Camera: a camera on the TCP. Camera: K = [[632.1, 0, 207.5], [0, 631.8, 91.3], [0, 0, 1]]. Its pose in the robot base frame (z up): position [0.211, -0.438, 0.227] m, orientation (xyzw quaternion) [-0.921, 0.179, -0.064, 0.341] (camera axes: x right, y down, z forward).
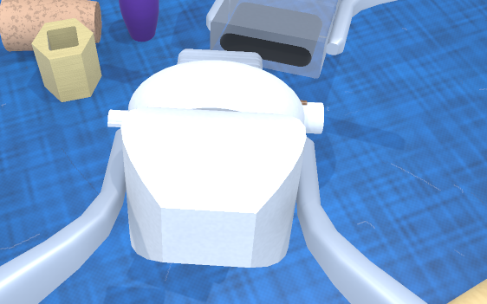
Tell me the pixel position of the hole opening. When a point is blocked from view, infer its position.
(264, 50)
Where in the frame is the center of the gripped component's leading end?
(220, 56)
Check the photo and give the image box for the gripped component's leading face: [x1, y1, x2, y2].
[181, 48, 259, 63]
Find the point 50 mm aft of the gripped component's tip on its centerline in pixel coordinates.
(208, 221)
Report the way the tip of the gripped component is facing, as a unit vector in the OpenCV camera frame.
[0.06, -0.62, 0.78]
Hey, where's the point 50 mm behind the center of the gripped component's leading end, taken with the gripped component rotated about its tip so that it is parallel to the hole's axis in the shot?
(139, 213)
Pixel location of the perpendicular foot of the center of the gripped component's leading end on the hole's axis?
(262, 55)
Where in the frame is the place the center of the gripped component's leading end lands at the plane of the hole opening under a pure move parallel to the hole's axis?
(223, 50)
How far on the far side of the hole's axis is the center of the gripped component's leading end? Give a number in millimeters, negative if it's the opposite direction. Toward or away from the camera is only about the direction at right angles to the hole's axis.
5
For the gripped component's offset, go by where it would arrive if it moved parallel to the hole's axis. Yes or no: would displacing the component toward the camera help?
Yes
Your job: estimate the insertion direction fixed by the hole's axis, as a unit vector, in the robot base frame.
[0.63, 0.76, -0.17]
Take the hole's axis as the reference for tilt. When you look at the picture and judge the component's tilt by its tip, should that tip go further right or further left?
The tip should go further right.
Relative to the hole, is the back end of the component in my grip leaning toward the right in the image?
Yes
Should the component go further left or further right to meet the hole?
right
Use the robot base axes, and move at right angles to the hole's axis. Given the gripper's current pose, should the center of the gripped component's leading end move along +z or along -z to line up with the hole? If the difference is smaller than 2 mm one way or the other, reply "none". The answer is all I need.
+z
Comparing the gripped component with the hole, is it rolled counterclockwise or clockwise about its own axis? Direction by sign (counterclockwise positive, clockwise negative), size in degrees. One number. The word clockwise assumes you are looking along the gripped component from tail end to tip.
0
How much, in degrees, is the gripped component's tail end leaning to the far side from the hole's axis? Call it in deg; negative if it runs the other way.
-5
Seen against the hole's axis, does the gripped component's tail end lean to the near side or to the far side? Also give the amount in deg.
near side, 5 degrees
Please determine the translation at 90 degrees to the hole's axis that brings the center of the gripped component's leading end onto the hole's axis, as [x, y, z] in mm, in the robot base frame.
[7.9, -6.0, 2.7]
